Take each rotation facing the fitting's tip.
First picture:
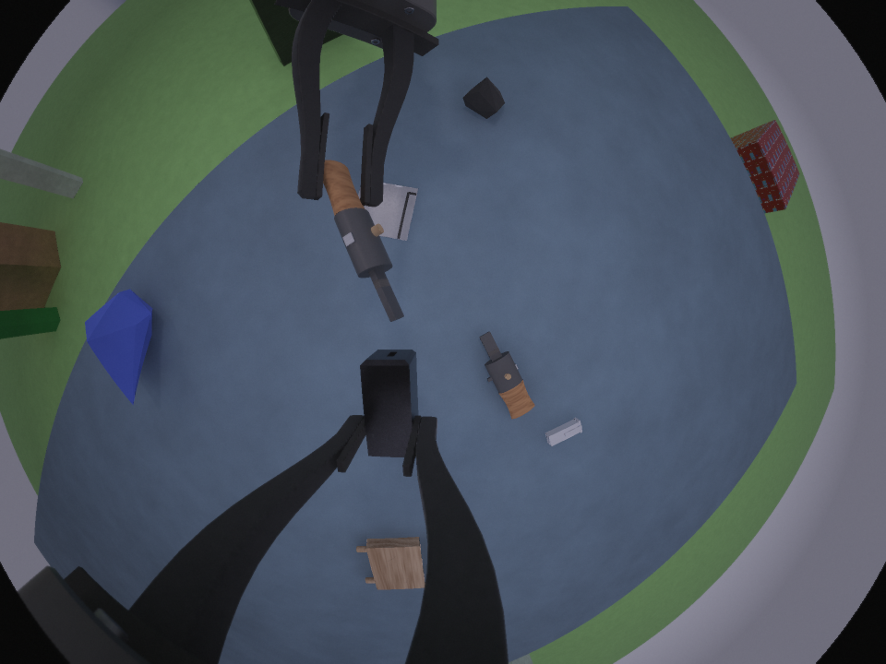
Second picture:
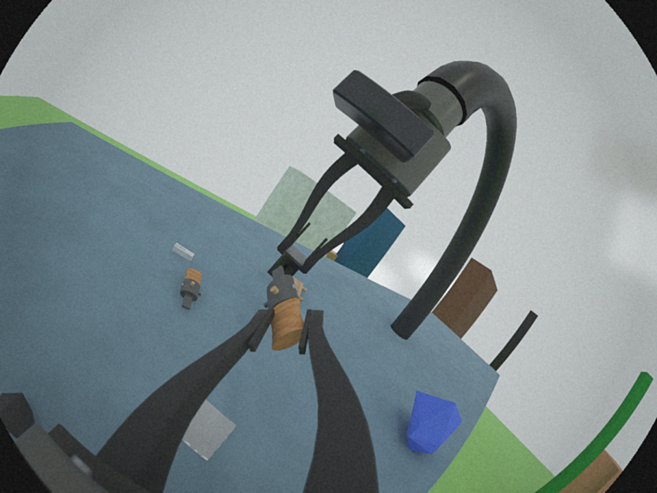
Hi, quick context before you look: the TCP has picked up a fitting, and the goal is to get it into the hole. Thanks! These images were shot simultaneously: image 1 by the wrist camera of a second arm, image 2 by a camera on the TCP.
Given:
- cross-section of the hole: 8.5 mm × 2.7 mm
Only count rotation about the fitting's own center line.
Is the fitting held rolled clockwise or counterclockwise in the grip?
clockwise
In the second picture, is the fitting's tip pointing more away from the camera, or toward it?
away
